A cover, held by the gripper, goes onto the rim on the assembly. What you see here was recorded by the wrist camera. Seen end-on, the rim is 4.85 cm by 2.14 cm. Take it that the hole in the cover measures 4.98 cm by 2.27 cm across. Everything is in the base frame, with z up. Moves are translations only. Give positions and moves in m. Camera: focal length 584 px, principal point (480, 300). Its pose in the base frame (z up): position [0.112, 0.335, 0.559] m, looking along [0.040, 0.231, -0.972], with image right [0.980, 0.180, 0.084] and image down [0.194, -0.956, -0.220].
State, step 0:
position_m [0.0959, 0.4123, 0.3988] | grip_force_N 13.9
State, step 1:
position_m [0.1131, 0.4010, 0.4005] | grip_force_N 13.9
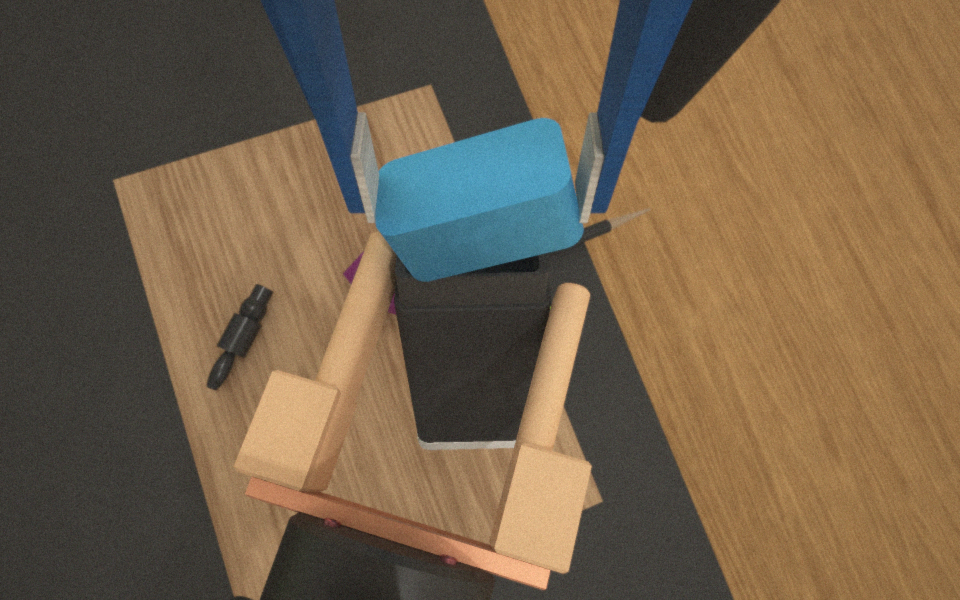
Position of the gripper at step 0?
[0.0959, 0.4123, 0.3988]

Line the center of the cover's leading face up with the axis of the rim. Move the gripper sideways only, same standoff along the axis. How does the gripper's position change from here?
[-0.0062, -0.0014, -0.0004]
